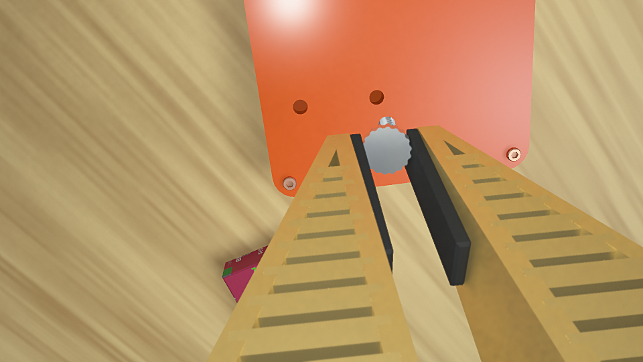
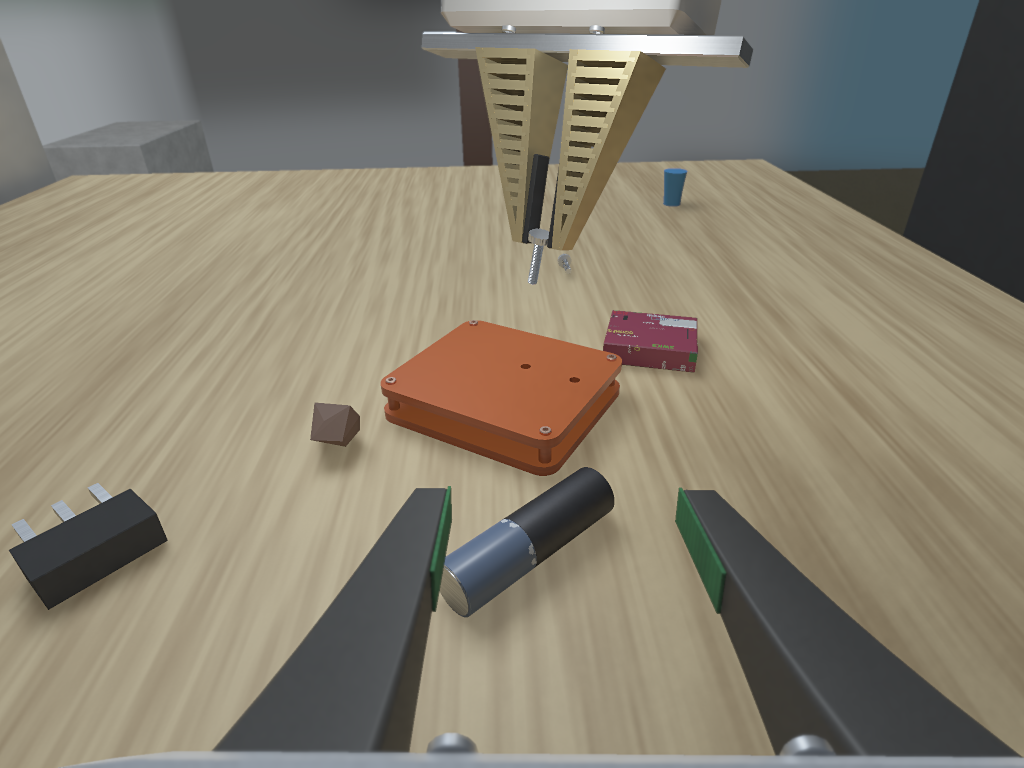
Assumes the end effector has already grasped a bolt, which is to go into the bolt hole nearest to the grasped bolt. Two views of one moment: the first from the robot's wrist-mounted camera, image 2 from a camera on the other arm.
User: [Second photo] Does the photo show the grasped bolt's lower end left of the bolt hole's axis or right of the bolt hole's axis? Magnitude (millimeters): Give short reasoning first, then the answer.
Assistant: Tip at (532, 282), bolt hole at (525, 366)
Gap along the axis ≈ 42.1 mm
Pushed straight in, it lands at (532, 371)
Its miss has a component of 6.3 px right
Scale that way ≈ 2.23 px/mm
Offset = 6.3 / 2.23 = 2.8 mm
Answer: 2.8 mm right
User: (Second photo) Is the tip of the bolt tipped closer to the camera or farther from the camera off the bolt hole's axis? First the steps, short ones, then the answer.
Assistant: If it were straight, the bolt would be seen about 68° from end-on
It's seen about 62° from end-on
Its rear end leans 68 - 62 = 6° closer to the camera, so its tip points farther from the camera
Answer: Farther
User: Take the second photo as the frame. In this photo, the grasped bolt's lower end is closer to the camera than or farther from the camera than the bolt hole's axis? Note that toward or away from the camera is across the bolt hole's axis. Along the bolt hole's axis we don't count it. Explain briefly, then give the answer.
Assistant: The second photo: tip at (532, 282), bolt hole at (525, 366)
The first photo: tip at (386, 124), bolt hole at (376, 97)
Let g be the gap along the axis, d the offset away from the second photo's camera, and s the offset to the right in the second photo
s ≈ 2.8 mm
In the second photo it looks 34.4 mm out along the axis: 0.87 g + 0.5 d = 34.4
In the first photo it looks 6.3 mm out along the axis: 0.25 g + 0.96 d - 0.11 s = 6.3
Solving: g = 41.8 mm, d = -4.0 mm
Answer: Closer
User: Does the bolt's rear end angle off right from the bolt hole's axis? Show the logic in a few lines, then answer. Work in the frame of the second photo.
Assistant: Tip at (532, 282)
20 mm back along its center line: (540, 237)
If it were straight, that would be at (532, 234)
The difference has a component of 7.8 px right
At about 2.55 px/mm, that's 7.8 / 2.55 = 3.1 mm
Its rear end leans asin(3.1 / 20) = 9° that way, so its tip points left
Answer: Yes
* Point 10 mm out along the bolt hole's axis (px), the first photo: (382, 103)
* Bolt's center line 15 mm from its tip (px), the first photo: (386, 141)
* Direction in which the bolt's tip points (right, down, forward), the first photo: [0.13, -0.35, 0.93]
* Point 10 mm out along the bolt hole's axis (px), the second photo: (525, 346)
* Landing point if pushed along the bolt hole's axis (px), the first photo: (361, 91)
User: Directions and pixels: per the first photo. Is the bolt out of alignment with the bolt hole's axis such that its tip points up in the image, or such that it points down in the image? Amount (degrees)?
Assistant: 0°
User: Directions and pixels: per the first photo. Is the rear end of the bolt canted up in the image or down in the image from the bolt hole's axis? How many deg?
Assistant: 0°
